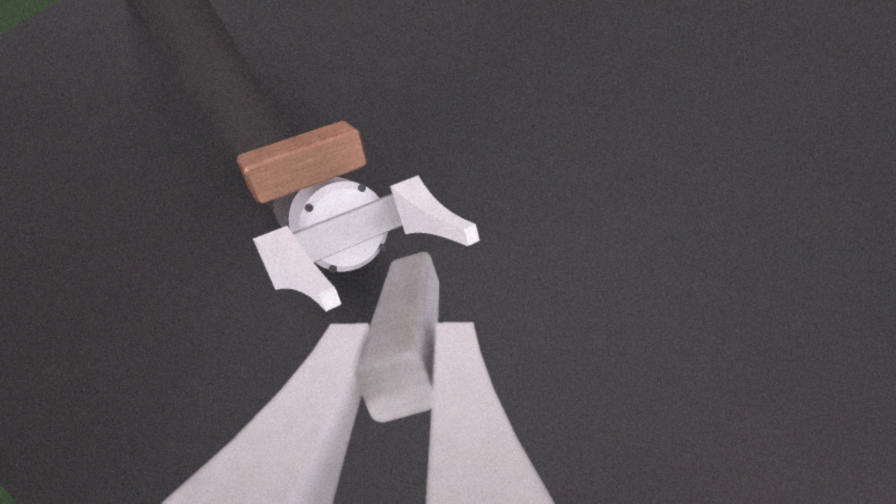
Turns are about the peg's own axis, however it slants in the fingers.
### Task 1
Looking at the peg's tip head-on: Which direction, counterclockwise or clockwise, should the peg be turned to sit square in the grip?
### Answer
counterclockwise

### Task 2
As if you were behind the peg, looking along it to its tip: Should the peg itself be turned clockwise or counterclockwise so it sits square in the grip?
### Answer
clockwise

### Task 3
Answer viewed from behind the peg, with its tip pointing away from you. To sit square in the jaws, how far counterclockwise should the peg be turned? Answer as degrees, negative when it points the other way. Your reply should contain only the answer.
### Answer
-16.5
